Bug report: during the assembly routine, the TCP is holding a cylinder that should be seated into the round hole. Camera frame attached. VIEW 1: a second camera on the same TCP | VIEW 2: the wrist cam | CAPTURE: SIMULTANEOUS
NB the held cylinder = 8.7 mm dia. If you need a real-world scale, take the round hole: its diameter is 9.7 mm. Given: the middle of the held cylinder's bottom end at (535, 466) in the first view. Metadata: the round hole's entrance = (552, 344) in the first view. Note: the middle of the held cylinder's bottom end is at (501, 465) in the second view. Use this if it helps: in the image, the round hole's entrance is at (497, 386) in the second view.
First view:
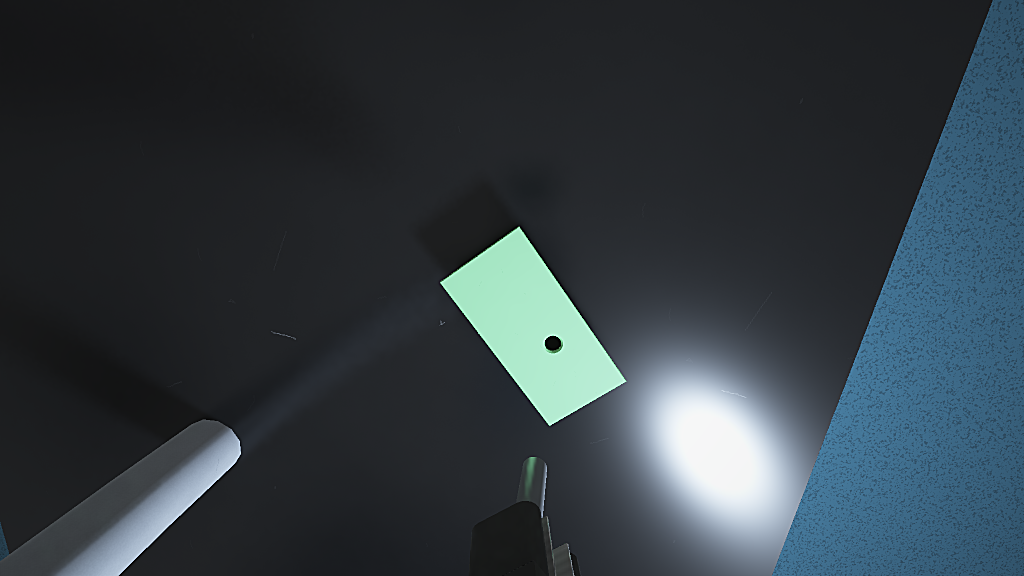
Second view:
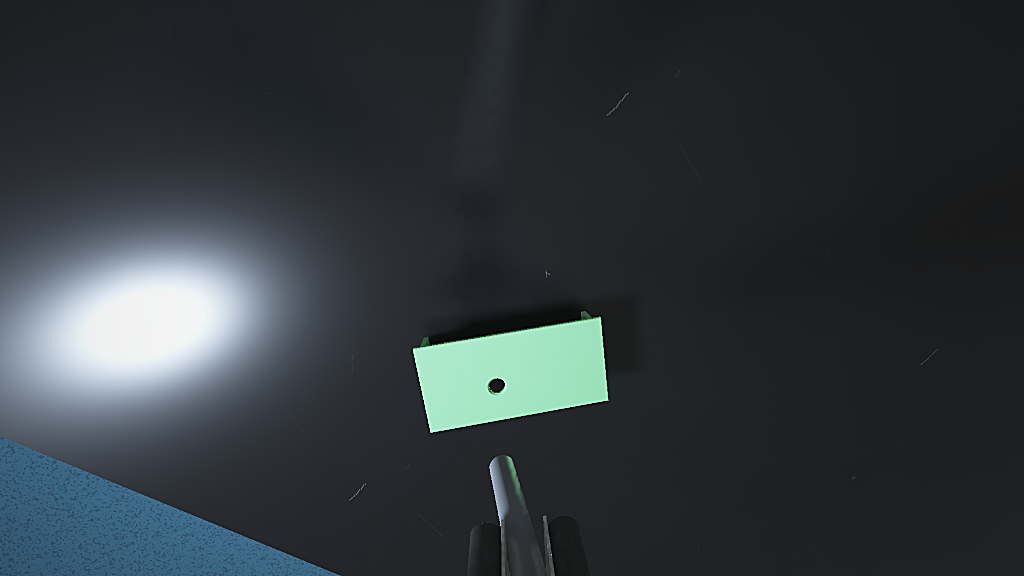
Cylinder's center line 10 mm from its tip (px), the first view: (532, 486)
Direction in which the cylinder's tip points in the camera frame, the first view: [0.15, -0.22, 0.96]
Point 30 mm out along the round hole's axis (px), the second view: (500, 413)
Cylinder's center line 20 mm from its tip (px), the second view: (511, 504)
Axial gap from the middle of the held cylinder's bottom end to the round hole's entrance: 88.3 mm
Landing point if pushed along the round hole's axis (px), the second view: (490, 363)
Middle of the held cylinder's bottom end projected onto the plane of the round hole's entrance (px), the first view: (533, 359)
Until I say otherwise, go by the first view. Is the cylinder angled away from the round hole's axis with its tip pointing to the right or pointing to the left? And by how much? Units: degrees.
6 degrees right
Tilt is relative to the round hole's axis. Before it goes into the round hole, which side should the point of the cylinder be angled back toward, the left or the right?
It should be angled back toward the left.
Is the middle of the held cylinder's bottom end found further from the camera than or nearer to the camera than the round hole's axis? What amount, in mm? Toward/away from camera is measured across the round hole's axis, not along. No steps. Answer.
8.8 mm further
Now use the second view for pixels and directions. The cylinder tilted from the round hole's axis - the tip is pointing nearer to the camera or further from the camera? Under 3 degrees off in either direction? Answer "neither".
Further
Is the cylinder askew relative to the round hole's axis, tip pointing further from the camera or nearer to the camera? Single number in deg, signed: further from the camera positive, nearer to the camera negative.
4
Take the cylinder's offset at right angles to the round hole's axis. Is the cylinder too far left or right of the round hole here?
left
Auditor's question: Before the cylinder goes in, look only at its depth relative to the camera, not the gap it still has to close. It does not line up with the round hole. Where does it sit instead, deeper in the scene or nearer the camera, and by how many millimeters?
Nearer the camera, 14.9 mm
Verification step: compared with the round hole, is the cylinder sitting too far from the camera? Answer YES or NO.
NO
